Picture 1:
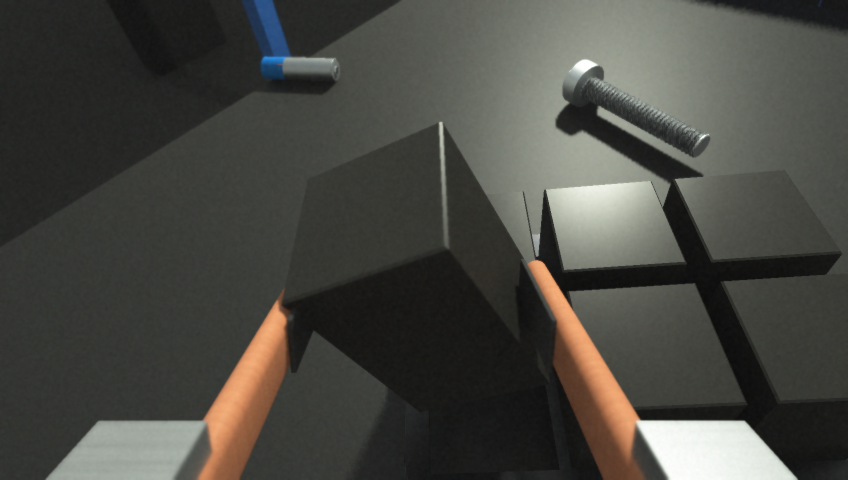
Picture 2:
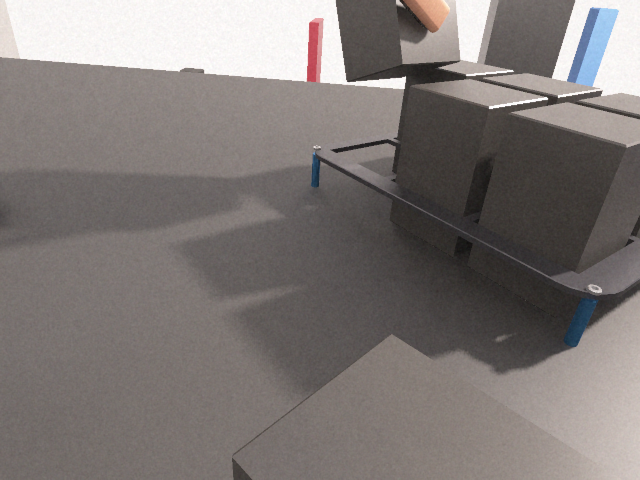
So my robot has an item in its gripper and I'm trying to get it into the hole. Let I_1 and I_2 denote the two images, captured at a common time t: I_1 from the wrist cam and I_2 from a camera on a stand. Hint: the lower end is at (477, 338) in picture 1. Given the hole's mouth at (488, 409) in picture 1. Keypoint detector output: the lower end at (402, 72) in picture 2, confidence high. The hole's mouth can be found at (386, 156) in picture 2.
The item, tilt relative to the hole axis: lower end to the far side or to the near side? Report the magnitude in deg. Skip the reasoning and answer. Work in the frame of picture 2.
Near side, 15°
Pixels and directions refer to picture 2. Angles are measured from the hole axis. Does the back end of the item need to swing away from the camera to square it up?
No
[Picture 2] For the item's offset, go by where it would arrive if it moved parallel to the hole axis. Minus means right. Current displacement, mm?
-2 mm
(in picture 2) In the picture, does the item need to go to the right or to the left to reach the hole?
It needs to go to the left.
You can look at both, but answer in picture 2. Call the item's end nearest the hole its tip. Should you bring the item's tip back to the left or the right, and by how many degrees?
The left, 15°
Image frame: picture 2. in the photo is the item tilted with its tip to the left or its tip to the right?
right
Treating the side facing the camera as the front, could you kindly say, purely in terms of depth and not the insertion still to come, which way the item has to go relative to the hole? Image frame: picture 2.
Toward the front
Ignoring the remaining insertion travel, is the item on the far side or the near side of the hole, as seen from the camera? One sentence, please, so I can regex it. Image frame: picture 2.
It is on the far side.
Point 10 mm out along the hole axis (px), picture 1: (488, 398)
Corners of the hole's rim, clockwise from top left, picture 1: (428, 358), (540, 352), (559, 469), (429, 474)
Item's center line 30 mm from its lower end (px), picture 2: (395, 14)
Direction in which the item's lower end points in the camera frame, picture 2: [0.16, 0.96, 0.22]
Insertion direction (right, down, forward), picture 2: [-0.06, 0.86, 0.50]
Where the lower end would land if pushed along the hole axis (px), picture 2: (390, 153)
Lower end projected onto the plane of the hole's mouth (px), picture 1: (481, 395)
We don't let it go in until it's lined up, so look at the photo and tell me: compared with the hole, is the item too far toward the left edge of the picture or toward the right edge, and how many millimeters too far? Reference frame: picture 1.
Toward the left edge, 3 mm
